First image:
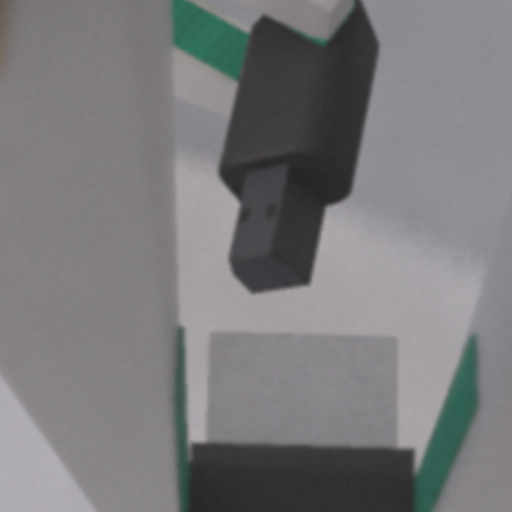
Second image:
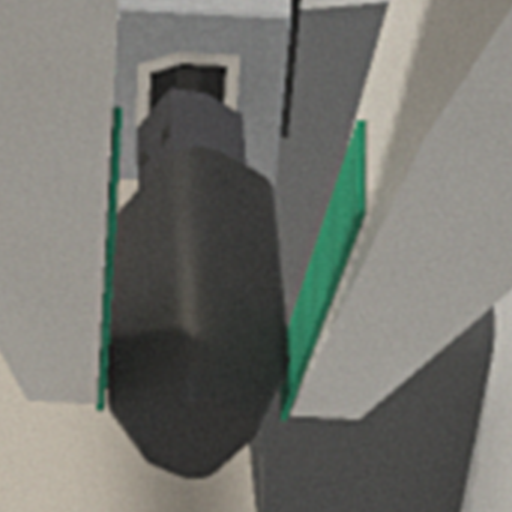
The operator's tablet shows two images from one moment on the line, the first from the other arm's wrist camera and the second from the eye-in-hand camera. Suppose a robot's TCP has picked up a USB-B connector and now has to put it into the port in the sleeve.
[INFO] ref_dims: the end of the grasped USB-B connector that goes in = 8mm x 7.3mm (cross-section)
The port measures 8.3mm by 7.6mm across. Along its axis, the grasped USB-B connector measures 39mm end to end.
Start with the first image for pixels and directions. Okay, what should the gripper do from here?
Swing the USB-B connector's tail end 9° left and 5° toward the camera, pivoting on its tip. Roll it 33° counterclockwise, as seen from its tail end. Move the USB-B connector 4.0 mm right. Then guide it straight in.
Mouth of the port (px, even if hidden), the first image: (298, 367)
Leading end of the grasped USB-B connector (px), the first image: (264, 274)
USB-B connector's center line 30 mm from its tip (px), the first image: (310, 59)
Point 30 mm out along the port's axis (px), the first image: (302, 127)
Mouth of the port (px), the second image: (186, 100)
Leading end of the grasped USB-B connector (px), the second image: (185, 123)
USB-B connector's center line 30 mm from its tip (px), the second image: (196, 359)
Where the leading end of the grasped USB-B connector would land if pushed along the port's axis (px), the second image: (190, 64)
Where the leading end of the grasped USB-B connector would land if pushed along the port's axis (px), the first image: (262, 367)
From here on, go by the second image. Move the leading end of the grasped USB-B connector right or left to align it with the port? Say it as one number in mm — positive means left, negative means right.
0.1
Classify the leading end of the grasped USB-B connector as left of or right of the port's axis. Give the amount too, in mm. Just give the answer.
Right, 0.1 mm
